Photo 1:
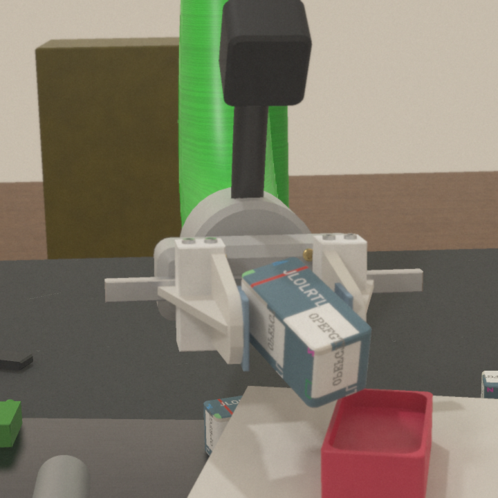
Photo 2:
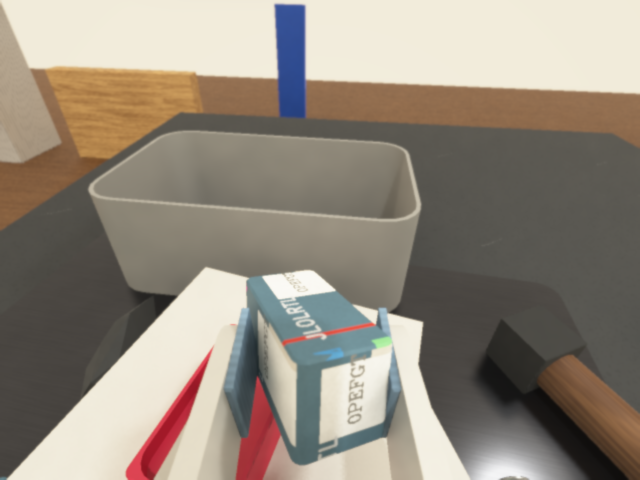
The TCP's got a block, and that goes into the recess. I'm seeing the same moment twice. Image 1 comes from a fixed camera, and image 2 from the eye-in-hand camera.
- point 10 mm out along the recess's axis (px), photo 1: (380,390)
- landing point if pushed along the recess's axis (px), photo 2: (305,423)

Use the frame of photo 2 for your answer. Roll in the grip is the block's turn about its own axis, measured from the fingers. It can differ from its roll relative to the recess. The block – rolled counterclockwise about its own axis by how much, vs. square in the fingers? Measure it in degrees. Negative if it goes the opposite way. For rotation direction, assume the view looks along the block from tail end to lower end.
23.5
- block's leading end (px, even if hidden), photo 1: (301,358)
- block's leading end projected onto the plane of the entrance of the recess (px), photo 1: (301,416)

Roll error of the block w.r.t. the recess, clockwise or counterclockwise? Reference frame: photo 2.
counterclockwise

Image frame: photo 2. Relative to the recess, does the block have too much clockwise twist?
No.

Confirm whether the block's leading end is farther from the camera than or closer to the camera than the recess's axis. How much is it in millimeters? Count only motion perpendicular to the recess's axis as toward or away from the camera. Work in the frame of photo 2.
13.3 mm closer

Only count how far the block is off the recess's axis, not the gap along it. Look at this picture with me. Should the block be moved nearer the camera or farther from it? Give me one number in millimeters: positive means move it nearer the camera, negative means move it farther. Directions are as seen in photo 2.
-13.3 mm

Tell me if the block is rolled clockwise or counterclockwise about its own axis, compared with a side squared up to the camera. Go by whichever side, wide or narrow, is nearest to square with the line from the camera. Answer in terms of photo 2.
counterclockwise
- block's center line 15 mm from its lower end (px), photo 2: (306,335)
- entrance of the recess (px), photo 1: (379,419)
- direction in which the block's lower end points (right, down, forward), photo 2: [-0.03, 0.97, 0.26]
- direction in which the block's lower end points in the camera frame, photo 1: [-0.02, 0.82, 0.57]
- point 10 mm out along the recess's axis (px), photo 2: (223,381)
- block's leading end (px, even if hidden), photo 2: (305,385)
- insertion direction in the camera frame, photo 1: [0.02, 0.97, 0.25]

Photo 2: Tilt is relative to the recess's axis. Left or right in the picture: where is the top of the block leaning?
Right

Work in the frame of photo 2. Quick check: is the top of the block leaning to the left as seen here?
No.

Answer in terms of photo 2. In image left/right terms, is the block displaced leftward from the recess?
No

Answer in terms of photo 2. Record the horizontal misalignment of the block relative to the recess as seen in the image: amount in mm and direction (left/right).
22.0 mm right
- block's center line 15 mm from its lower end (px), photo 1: (303,322)

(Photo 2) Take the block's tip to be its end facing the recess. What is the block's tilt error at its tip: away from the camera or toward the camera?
The tip is off by 20.1° toward the camera.

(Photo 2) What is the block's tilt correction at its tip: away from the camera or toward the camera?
The tip needs 20.1° away from the camera.
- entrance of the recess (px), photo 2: (228,399)

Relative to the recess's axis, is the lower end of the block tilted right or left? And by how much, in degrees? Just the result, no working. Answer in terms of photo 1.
3.6° left

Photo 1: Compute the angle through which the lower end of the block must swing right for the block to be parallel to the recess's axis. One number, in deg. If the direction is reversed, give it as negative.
3.6
